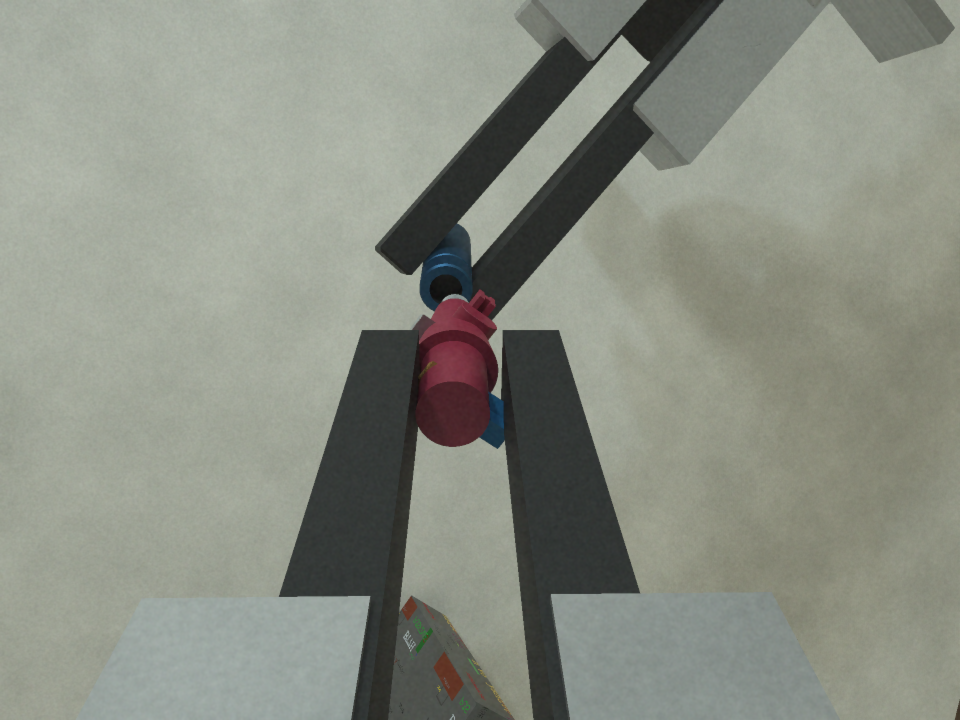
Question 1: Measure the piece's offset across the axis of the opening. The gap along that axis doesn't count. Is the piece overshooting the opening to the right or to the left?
right
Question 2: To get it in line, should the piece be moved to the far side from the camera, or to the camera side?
To the camera side, 1.4 mm.
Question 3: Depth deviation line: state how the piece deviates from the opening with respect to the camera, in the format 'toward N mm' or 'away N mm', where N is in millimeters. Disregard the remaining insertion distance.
away 1.4 mm
